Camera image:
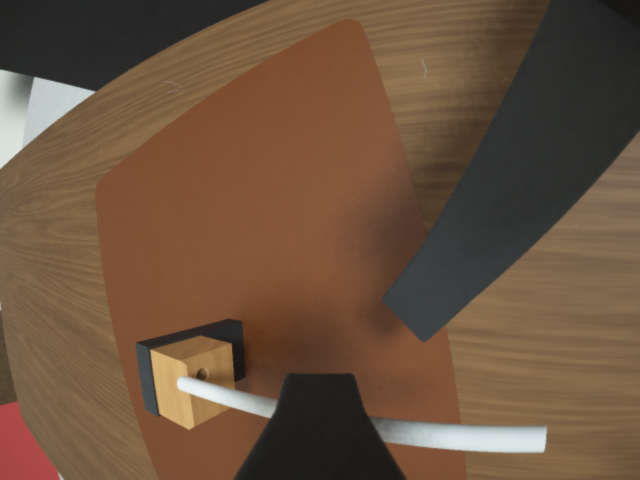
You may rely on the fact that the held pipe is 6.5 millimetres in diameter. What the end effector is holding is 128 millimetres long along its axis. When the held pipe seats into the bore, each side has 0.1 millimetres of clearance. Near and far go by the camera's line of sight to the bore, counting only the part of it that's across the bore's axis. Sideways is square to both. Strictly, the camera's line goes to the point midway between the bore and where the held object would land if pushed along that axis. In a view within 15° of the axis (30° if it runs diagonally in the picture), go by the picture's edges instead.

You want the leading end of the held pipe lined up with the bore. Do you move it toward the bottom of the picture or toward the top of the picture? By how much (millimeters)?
6.2 mm up
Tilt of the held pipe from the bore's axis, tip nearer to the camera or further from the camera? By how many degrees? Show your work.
If it were straight, the held pipe would be seen about 43° from end-on
It's seen about 36° from end-on
Its tail end leans 43 - 36 = 7° nearer to the camera, so its tip points further from the camera
Answer: 7° further
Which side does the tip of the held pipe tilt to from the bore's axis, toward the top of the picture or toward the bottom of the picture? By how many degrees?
3° down
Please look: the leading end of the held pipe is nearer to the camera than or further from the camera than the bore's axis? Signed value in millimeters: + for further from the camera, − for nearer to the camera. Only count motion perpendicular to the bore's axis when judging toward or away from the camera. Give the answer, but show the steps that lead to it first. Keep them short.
Tip at (183,383), bore at (202,375)
Gap along the axis ≈ 7.6 mm
Pushed straight in, it lands at (172,378)
Its miss has a component of 27.7 px nearer to the camera
Scale that way ≈ 1.63 px/mm
Offset = 27.7 / 1.63 = 17.0 mm
Answer: -17.0
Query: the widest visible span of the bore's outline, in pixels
14
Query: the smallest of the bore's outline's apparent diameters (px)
10
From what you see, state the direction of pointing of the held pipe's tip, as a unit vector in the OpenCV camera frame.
[-0.83, 0.11, 0.55]
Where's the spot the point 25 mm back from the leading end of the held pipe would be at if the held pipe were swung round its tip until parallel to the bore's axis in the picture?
(227,400)
